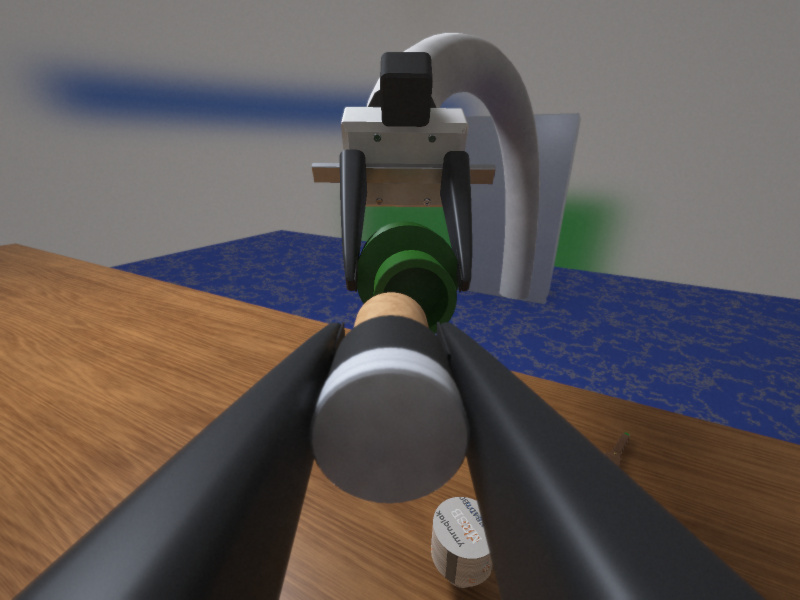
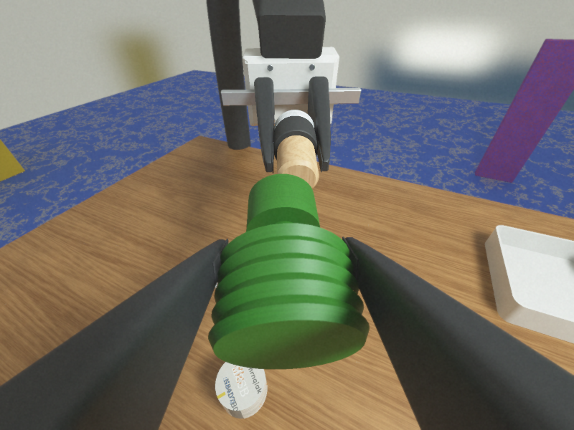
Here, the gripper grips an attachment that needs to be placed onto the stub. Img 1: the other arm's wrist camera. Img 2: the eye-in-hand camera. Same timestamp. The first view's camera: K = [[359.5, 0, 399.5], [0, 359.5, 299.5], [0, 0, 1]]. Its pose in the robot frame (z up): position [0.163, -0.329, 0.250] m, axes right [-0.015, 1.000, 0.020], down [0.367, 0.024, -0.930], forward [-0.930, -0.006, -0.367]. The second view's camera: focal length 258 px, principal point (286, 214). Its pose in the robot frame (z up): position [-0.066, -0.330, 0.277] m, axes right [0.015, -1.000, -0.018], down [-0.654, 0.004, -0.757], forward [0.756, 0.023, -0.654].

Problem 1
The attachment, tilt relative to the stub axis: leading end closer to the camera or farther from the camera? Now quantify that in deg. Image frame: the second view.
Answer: 1.0° closer
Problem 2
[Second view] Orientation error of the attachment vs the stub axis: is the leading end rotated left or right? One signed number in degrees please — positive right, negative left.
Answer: -2.0
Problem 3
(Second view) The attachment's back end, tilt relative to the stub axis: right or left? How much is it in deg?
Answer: 2.0° right
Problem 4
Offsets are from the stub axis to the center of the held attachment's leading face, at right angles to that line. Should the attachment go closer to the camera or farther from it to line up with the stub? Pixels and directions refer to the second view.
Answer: Farther
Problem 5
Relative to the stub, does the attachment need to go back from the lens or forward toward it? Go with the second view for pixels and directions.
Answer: Back from the lens, 3 mm.
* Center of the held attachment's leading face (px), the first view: (415, 300)
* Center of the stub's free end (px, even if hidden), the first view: (391, 324)
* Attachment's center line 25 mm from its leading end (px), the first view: (410, 284)
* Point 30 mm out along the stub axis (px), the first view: (391, 298)
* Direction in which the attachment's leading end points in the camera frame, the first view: [0.05, 0.28, -0.96]
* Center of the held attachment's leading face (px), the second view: (281, 199)
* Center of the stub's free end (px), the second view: (297, 179)
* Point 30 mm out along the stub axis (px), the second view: (301, 218)
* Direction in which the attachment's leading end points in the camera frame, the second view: [-0.05, -0.72, 0.69]
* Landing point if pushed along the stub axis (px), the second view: (281, 176)
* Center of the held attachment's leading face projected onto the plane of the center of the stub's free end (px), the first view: (418, 317)
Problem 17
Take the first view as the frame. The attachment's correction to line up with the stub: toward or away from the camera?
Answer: Away
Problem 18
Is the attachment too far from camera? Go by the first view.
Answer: No
